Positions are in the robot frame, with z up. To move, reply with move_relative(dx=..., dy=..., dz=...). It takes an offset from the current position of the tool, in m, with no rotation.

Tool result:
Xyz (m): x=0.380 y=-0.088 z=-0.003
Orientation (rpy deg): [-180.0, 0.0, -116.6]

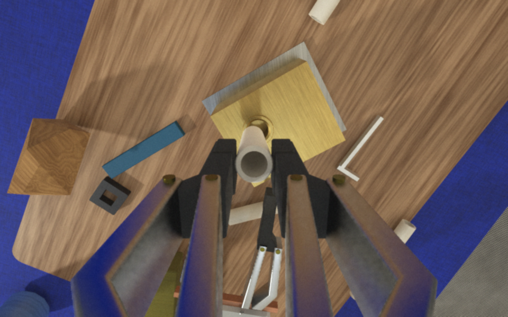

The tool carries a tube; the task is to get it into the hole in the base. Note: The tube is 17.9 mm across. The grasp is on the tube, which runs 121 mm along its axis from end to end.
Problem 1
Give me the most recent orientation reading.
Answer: [-180.0, 0.0, -116.6]

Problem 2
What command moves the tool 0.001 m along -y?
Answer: move_relative(dx=0.000, dy=-0.001, dz=0.000)
